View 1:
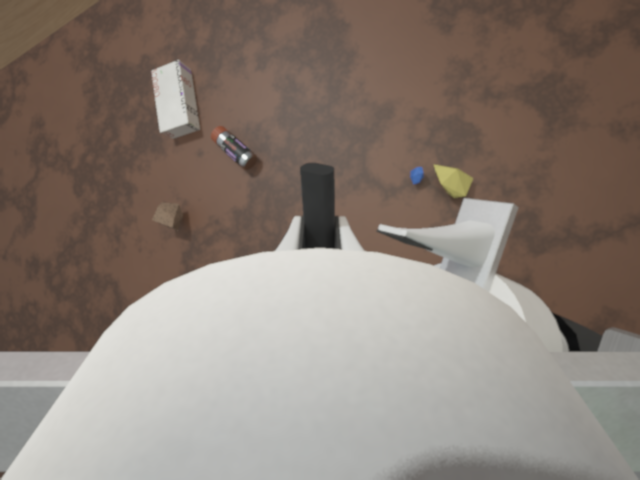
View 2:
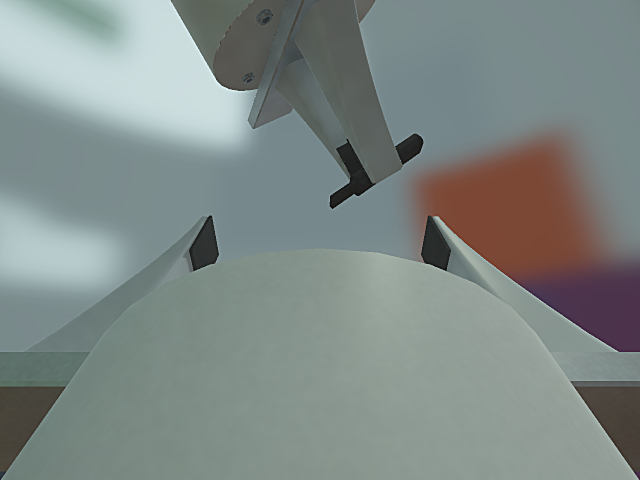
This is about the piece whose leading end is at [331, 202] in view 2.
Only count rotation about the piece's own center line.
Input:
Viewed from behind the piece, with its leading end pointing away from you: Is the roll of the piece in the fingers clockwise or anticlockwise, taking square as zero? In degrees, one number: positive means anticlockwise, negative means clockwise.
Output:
-31
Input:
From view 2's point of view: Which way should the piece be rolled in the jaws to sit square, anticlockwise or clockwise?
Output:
Clockwise
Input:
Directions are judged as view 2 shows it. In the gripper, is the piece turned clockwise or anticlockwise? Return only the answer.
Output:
Anticlockwise
